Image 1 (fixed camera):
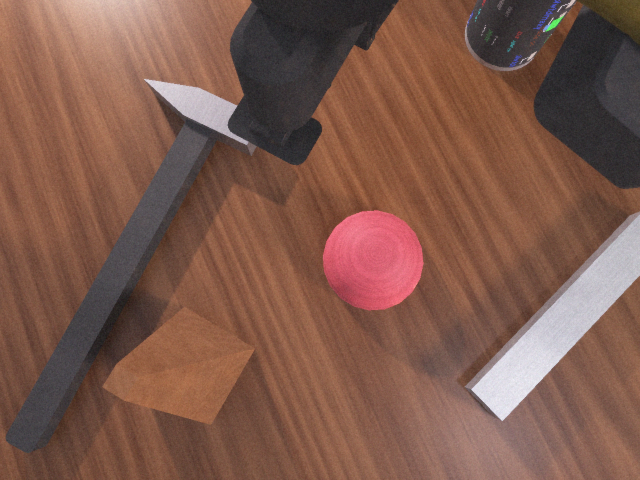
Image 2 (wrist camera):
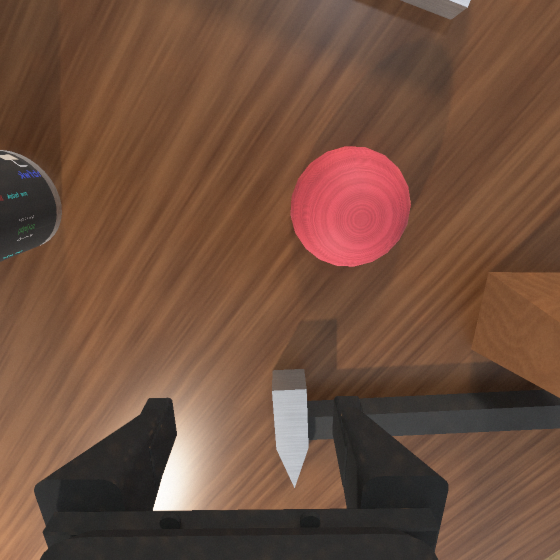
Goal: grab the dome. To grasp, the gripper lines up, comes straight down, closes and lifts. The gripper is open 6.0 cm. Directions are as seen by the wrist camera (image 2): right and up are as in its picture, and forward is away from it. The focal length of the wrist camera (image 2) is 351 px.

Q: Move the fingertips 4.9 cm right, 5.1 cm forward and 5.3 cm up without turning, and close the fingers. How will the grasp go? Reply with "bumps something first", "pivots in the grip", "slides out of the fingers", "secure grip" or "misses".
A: misses
